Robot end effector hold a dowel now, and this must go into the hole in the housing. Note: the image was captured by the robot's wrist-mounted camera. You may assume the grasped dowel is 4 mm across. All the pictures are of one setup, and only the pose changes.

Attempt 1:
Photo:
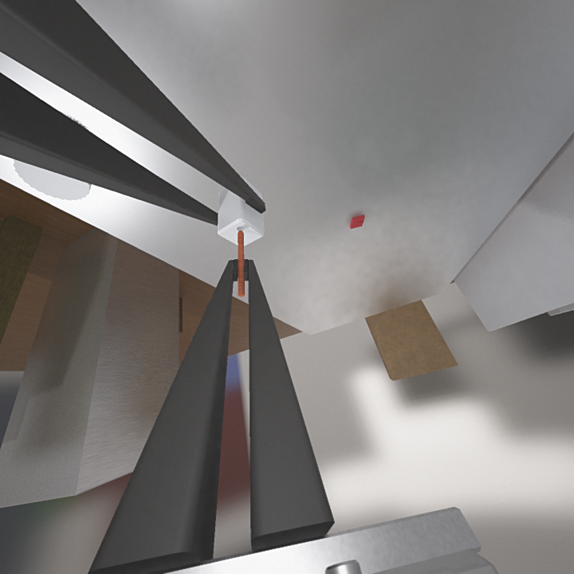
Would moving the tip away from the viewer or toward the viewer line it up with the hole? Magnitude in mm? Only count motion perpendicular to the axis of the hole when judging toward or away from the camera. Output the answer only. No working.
0.0 mm
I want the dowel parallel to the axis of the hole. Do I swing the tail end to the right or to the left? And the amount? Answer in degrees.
0°
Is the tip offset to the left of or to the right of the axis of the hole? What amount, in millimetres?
0.0 mm
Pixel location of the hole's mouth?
(240, 228)

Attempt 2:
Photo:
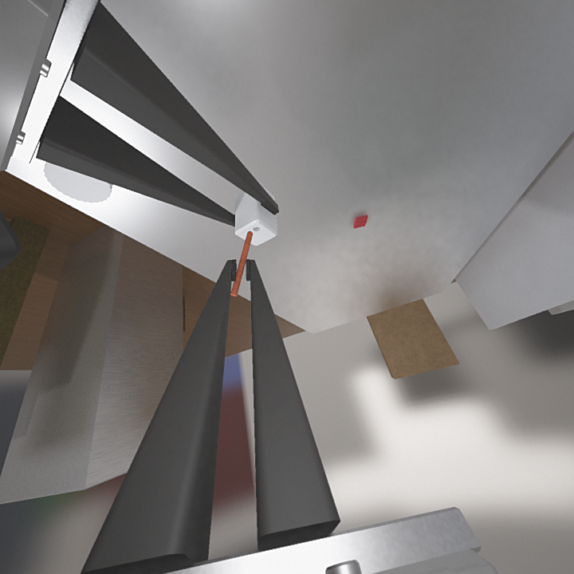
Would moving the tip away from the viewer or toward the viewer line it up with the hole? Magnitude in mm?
9.9 mm away
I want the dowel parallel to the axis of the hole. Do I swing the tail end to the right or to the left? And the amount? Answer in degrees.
14° right
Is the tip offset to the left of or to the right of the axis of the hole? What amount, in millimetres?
4.3 mm left
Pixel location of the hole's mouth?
(256, 229)

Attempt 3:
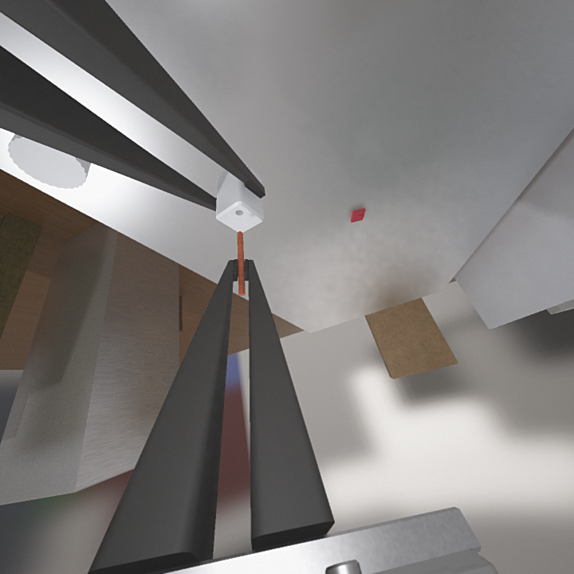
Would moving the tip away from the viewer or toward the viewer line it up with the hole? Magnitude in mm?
8.3 mm toward
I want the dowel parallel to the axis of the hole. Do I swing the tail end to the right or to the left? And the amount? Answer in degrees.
1° left
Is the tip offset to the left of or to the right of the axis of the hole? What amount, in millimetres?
0.2 mm right
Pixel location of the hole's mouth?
(239, 212)

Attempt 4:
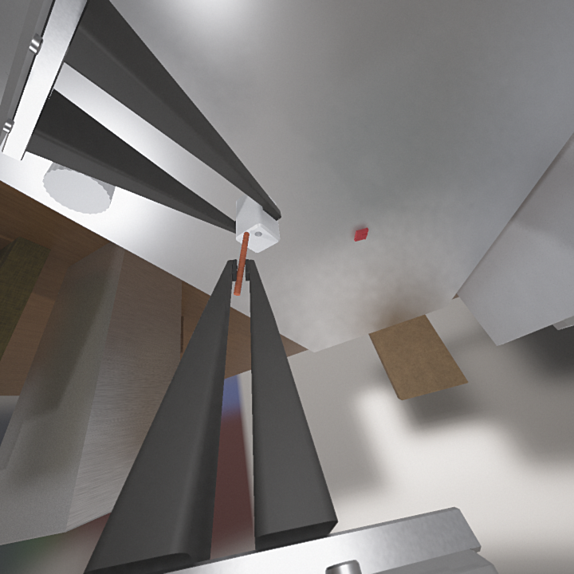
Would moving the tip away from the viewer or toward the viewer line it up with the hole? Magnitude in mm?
4.2 mm away
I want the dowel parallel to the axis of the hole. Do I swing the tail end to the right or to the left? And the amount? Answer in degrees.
8° right
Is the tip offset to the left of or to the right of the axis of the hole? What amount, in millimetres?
8.0 mm left
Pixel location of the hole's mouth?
(258, 234)

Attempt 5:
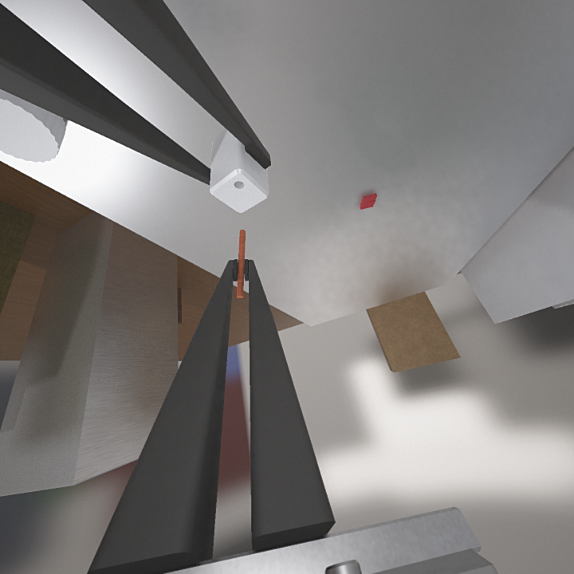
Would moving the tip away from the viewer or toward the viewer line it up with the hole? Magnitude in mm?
34.4 mm toward
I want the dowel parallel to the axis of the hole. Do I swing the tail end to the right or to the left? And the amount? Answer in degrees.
3° right
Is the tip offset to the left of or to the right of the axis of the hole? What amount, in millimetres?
1.6 mm right
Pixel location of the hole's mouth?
(239, 185)

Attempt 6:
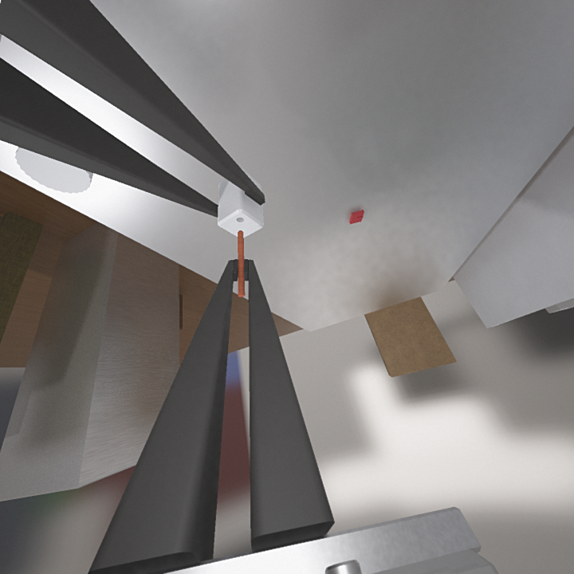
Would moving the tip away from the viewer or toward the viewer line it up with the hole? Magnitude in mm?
0.2 mm toward
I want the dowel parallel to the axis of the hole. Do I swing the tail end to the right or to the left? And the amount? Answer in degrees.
0°
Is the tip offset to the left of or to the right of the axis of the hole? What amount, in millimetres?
0.0 mm
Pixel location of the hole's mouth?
(240, 219)

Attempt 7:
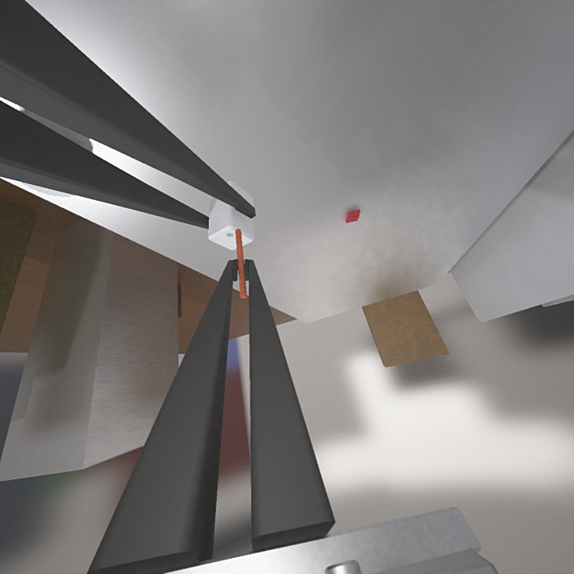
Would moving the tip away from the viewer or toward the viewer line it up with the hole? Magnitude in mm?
9.7 mm away
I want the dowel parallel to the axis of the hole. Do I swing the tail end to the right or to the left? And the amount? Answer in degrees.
4° left
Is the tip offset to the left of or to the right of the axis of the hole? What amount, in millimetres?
5.0 mm right
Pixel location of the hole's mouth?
(230, 235)

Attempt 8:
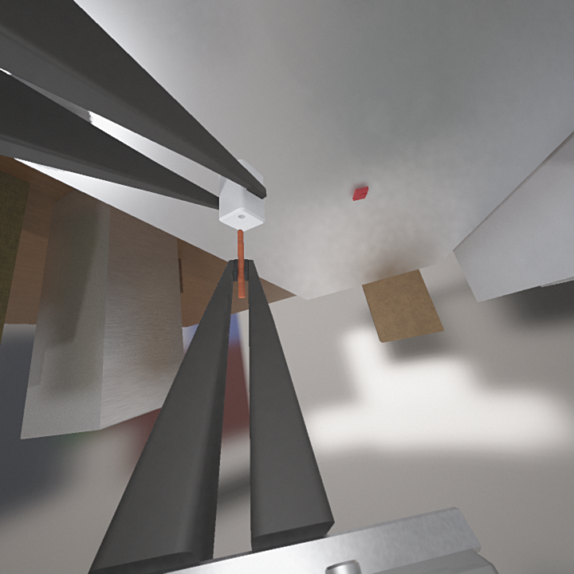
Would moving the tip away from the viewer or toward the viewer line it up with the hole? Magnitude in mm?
3.1 mm away
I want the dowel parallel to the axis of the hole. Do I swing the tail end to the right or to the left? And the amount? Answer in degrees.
0°
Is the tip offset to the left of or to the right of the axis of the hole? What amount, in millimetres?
1.2 mm left
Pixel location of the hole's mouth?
(241, 216)
